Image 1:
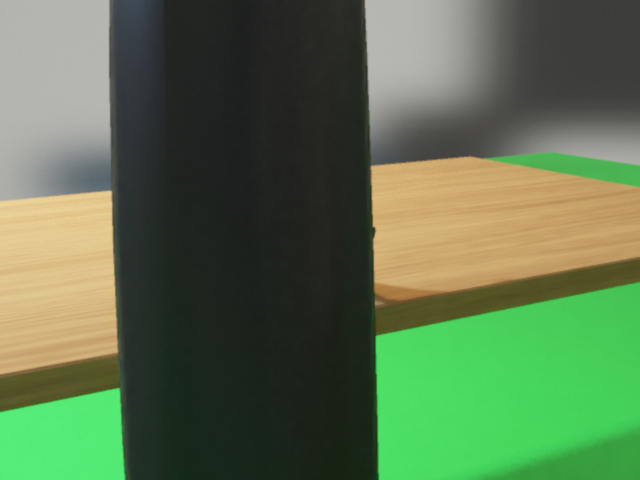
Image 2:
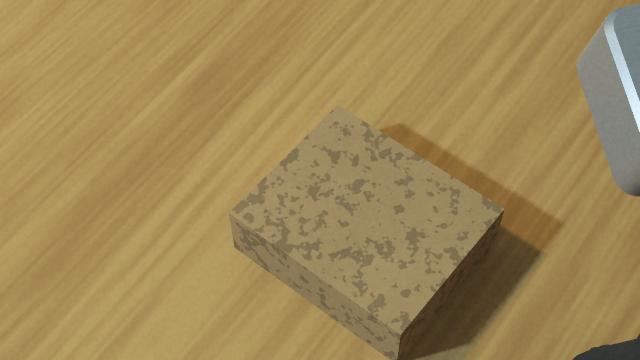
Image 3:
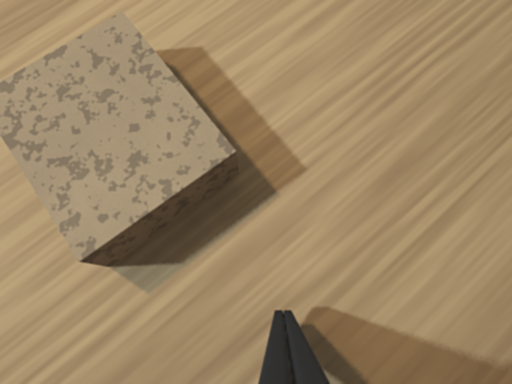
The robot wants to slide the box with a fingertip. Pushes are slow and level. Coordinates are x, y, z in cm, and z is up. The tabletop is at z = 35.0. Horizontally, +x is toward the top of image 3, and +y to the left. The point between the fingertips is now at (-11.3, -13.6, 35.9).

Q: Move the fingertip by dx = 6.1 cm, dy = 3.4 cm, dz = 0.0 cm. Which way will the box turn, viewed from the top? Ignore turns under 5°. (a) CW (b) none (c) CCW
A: c

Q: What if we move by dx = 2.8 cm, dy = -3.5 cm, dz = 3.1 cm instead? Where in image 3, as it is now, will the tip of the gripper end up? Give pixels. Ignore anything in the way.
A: (410, 235)

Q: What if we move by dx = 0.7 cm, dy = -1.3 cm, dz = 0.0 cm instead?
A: (318, 306)

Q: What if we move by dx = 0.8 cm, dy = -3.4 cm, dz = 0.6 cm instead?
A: (382, 306)

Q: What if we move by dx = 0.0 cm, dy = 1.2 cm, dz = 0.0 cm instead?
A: (249, 328)

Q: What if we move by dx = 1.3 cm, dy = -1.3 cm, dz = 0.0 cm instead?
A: (316, 289)
